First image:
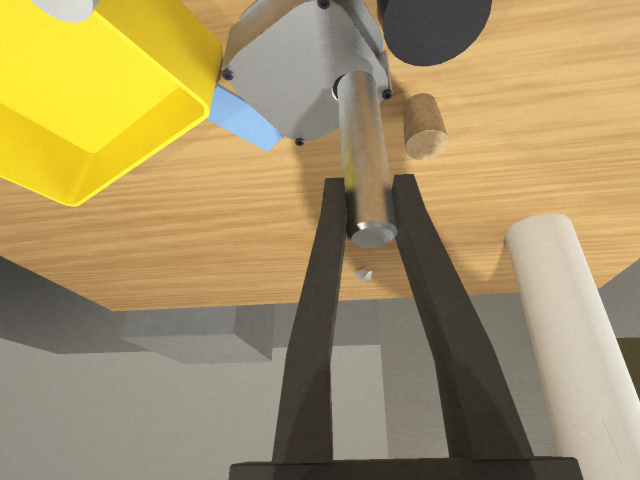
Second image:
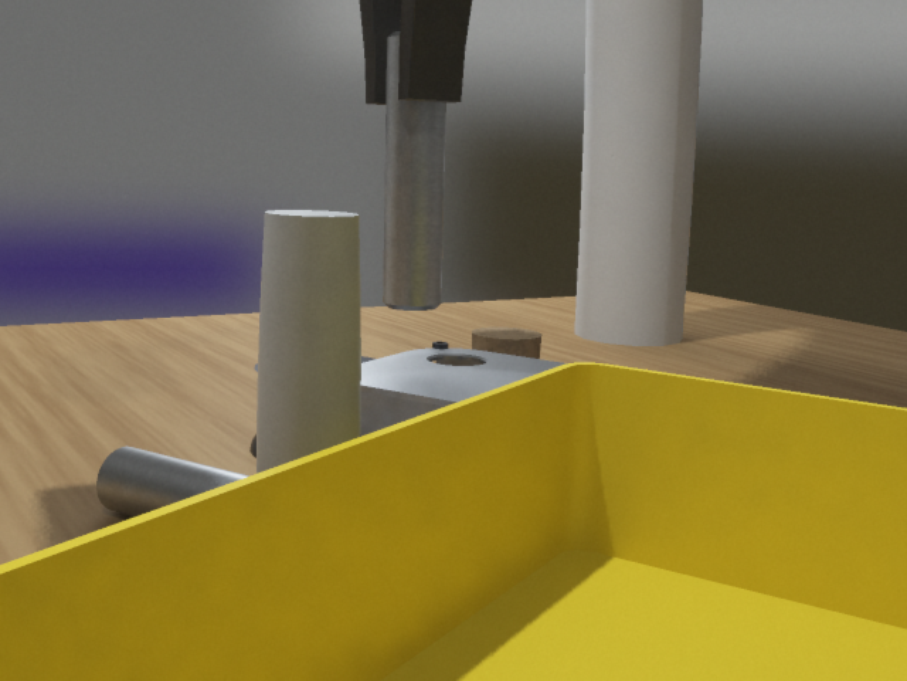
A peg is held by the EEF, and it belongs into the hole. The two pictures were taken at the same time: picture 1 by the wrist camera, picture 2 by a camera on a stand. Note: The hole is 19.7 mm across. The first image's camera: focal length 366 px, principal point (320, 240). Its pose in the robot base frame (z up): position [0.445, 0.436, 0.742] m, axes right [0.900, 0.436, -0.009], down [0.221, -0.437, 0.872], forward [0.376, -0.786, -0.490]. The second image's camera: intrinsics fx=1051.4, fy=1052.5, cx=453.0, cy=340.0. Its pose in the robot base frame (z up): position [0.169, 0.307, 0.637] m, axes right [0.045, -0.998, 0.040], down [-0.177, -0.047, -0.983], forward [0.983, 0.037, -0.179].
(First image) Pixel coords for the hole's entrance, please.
(350, 89)
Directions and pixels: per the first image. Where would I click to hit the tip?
(356, 85)
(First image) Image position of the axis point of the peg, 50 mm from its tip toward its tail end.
(364, 162)
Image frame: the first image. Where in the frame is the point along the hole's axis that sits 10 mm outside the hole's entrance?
(350, 101)
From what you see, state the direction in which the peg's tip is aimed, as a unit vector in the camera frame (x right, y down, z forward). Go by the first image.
[-0.02, -0.87, 0.49]
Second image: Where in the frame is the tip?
(412, 307)
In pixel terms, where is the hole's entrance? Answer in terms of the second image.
(457, 359)
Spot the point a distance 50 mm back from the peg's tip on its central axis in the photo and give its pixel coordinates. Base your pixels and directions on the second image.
(415, 154)
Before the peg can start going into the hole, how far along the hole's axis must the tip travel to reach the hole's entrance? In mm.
18.0 mm
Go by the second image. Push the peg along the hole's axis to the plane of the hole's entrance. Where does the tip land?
(410, 360)
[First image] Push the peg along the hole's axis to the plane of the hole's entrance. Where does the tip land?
(355, 62)
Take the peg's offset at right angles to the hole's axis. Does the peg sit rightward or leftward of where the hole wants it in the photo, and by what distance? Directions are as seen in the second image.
Leftward, 15.9 mm
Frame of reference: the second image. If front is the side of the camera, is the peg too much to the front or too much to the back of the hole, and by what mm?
Too much to the front, 5.1 mm.
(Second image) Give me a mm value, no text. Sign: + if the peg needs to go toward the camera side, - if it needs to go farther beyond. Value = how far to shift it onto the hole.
-5.1
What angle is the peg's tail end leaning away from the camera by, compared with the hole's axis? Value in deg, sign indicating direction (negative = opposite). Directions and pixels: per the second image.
1
